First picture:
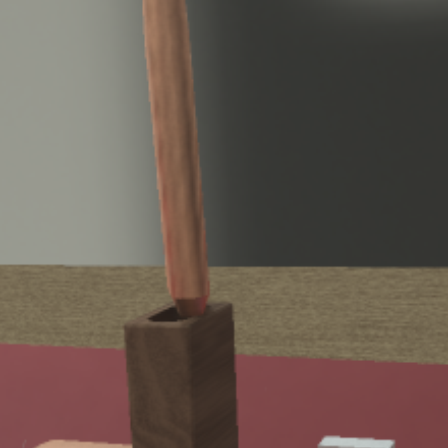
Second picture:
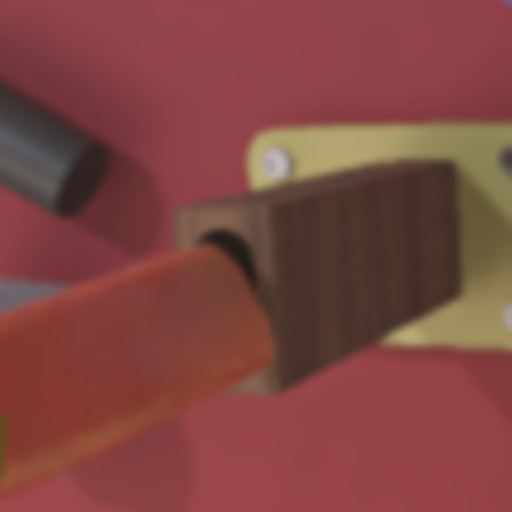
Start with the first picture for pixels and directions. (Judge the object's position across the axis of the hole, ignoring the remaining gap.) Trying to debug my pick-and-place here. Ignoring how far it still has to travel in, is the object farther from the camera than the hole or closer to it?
Closer
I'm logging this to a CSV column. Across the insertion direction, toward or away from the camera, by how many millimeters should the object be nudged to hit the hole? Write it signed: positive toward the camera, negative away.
-0.9
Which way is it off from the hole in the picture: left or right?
Right
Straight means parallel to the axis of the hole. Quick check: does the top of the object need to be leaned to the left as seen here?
No.
